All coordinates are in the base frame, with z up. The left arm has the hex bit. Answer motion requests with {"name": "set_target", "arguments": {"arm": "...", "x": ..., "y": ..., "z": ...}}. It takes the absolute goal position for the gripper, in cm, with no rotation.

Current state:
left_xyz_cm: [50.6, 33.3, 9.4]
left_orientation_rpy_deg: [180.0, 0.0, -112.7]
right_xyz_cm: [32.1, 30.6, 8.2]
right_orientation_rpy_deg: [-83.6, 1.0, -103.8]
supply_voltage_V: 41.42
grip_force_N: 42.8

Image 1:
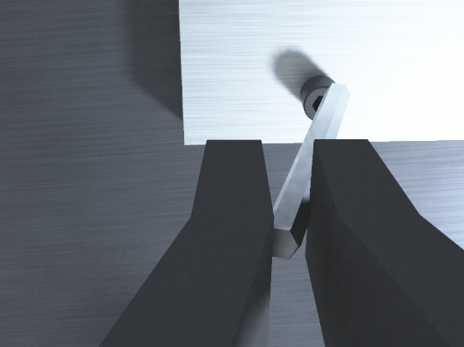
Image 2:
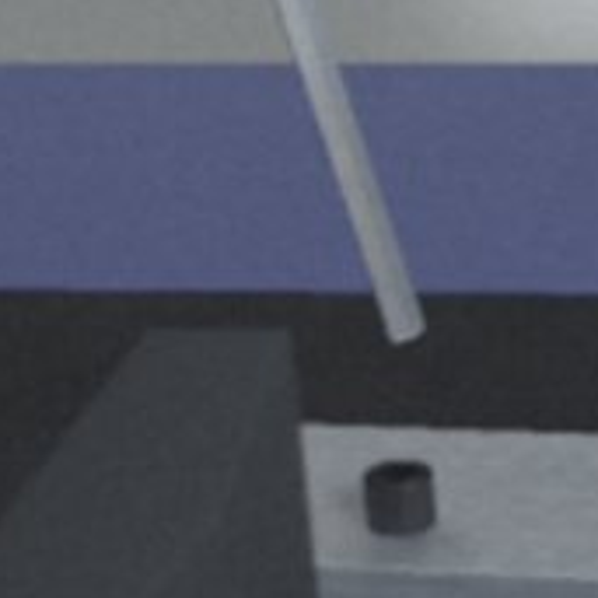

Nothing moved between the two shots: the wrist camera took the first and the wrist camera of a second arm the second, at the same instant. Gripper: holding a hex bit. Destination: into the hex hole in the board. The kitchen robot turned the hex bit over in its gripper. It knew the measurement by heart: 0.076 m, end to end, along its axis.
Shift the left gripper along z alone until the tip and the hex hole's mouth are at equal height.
{"name": "set_target", "arguments": {"arm": "left", "x": 50.6, "y": 33.3, "z": 7.5}}
